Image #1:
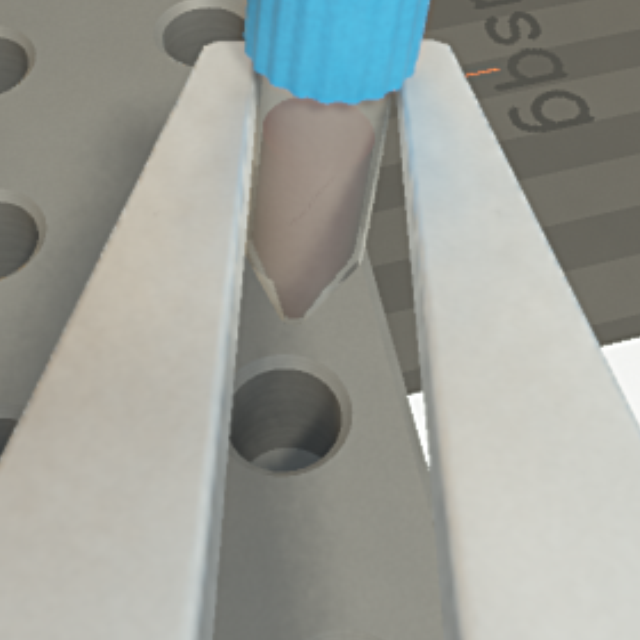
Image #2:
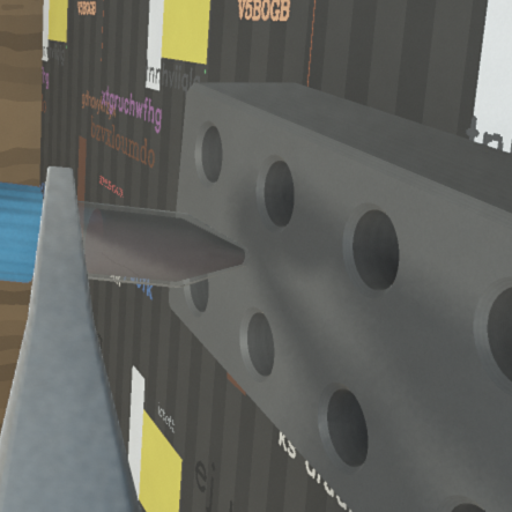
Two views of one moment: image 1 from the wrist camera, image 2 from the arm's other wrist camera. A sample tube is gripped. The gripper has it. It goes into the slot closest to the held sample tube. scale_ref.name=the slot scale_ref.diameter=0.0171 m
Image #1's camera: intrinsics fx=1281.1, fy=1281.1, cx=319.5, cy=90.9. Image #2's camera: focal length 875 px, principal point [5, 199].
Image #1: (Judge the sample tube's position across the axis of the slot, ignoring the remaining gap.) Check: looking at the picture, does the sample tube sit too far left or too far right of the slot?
Too far right

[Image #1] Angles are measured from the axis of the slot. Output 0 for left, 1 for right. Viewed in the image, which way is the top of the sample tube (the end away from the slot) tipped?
1

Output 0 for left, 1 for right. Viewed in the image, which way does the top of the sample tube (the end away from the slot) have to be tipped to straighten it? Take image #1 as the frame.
0

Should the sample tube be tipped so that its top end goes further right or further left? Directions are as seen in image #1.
left

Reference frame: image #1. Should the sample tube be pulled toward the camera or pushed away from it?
pushed

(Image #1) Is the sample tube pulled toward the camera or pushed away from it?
pulled

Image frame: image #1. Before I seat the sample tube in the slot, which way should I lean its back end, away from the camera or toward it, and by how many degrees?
Toward the camera, by 4.4 degrees.
